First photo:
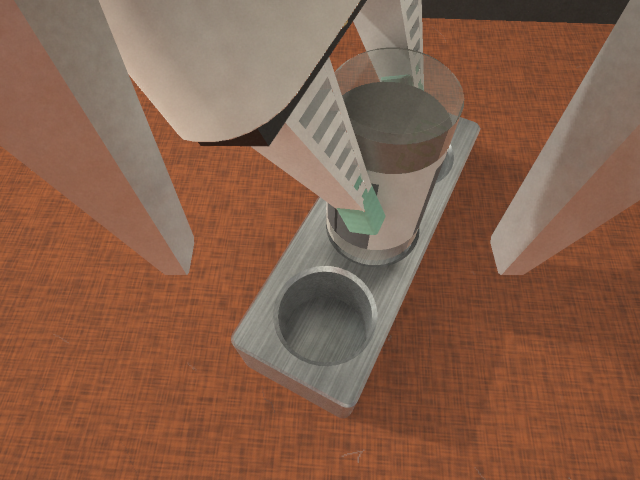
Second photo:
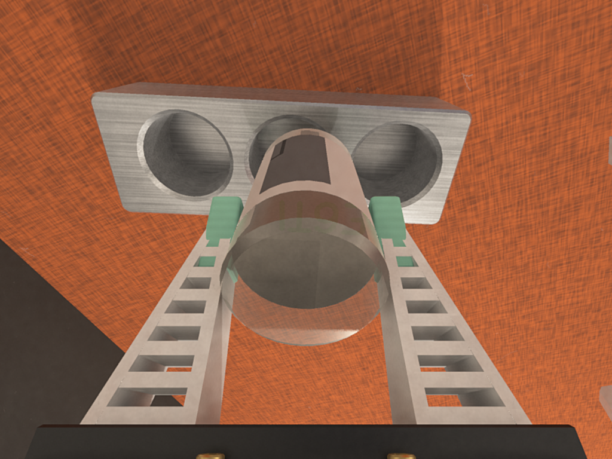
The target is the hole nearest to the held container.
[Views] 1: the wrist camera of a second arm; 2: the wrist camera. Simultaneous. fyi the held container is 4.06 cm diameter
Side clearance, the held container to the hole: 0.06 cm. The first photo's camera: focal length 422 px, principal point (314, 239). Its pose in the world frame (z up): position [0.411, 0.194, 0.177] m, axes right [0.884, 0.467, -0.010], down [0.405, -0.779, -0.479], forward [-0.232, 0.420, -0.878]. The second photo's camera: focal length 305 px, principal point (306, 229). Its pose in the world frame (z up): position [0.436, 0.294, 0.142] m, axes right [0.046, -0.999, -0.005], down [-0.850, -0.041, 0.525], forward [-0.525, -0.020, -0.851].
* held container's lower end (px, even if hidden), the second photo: (307, 174)
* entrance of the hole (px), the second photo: (291, 163)
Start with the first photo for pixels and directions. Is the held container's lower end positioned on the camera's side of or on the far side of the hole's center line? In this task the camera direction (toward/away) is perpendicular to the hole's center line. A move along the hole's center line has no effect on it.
camera's side
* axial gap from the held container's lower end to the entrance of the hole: 0.0154 m
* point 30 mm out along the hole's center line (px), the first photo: (380, 188)
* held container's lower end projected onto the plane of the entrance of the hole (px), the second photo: (307, 162)
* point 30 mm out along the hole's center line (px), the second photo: (287, 189)
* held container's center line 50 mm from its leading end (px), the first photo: (385, 145)
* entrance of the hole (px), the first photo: (372, 224)
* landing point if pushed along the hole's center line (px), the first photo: (368, 238)
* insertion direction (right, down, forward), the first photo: [0.01, 0.48, 0.88]
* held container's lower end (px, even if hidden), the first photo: (371, 221)
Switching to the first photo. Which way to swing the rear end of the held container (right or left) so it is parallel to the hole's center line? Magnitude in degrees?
right, 1 degree
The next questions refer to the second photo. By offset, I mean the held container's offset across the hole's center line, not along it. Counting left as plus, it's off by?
-7.9 mm
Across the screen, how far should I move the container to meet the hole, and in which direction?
7.9 mm to the left
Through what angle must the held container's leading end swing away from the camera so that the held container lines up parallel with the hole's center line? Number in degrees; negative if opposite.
+1
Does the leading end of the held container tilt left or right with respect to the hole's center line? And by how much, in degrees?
0 degrees
